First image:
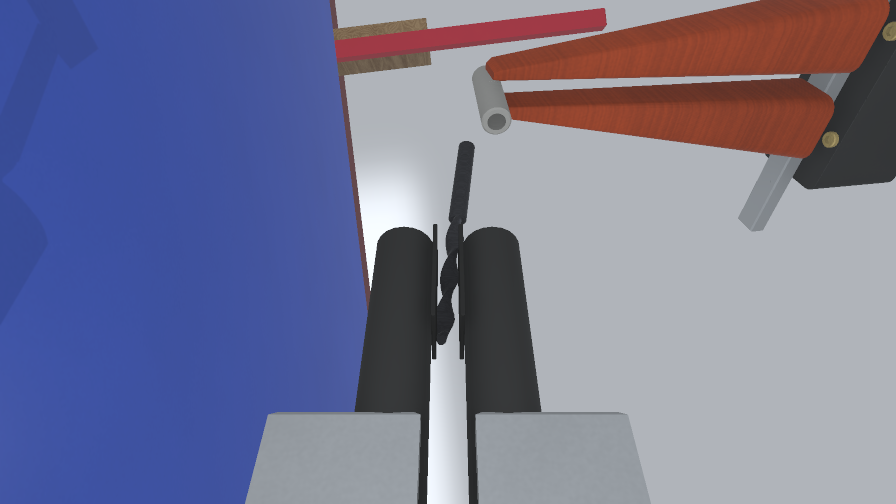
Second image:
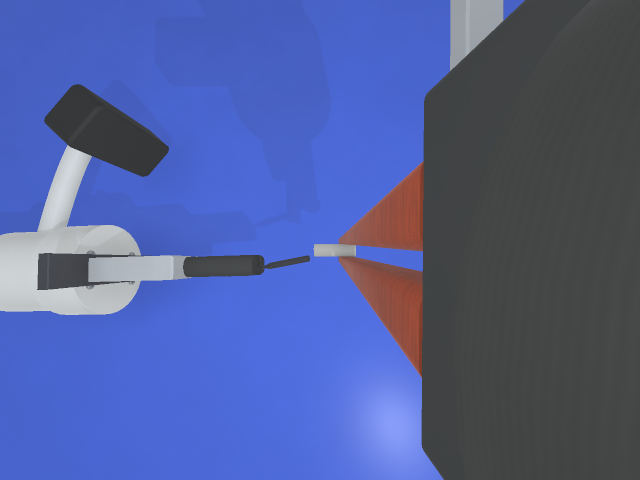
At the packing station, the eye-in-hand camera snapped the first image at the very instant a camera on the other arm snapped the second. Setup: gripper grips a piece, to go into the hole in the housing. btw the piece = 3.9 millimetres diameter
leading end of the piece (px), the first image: (466, 146)
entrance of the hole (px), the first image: (496, 121)
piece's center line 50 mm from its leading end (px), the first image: (443, 324)
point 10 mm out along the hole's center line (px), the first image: (502, 143)
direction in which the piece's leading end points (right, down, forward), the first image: [0.11, -0.78, 0.61]
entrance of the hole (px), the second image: (313, 250)
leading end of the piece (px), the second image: (309, 258)
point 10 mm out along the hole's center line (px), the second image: (296, 250)
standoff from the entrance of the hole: 3.2 mm
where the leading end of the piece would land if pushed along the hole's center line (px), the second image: (314, 258)
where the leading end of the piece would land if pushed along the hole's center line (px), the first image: (465, 139)
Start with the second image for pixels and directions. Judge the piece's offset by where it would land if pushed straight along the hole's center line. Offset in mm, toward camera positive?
-7.3 mm
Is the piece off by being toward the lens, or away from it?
Away from the lens, 7.3 mm.
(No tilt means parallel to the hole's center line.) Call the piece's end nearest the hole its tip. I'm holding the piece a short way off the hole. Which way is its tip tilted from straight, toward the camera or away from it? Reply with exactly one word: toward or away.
toward
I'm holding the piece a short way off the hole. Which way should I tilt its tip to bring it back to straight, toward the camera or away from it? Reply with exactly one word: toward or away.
away
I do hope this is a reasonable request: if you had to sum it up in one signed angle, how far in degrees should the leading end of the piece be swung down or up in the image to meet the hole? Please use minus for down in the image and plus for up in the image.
-10°
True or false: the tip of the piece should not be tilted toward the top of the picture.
True
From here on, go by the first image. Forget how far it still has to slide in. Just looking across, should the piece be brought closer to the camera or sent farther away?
closer
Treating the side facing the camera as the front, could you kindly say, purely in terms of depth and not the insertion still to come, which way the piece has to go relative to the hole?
Toward the front
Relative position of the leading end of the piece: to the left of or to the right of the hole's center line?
left
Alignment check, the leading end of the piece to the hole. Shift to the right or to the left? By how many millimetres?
right, 8.2 mm
